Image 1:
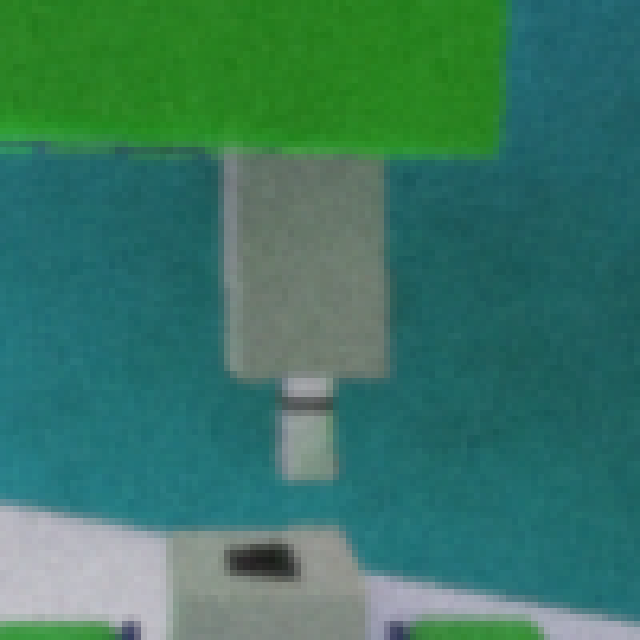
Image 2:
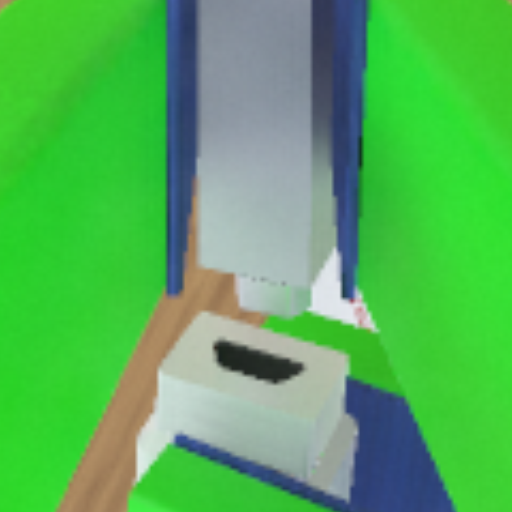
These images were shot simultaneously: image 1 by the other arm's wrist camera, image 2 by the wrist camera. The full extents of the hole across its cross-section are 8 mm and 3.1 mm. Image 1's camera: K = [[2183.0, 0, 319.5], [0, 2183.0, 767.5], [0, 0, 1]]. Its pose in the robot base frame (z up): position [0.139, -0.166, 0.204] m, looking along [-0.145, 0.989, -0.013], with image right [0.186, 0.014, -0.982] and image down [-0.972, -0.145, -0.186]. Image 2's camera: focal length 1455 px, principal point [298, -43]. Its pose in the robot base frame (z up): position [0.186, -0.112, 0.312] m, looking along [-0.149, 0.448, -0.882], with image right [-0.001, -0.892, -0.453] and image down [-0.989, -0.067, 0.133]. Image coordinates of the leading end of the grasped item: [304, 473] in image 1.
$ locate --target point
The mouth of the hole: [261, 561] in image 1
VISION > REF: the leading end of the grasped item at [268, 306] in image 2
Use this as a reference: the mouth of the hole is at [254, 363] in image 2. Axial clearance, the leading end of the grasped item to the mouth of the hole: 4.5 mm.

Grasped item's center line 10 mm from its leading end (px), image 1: [302, 268]
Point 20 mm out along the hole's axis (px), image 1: [256, 152]
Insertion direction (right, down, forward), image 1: [0.00, 0.95, 0.32]
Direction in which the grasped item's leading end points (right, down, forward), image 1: [0.01, 0.97, 0.25]
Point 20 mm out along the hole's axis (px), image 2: [271, 162]
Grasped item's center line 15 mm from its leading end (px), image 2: [268, 152]
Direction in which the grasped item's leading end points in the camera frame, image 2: [0.00, 0.93, 0.36]
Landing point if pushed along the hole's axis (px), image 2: [265, 348]
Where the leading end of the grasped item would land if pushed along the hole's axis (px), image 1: [305, 560]
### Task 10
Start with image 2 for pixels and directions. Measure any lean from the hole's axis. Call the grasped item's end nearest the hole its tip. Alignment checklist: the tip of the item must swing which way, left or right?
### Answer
left
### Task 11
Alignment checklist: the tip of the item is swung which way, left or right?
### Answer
right
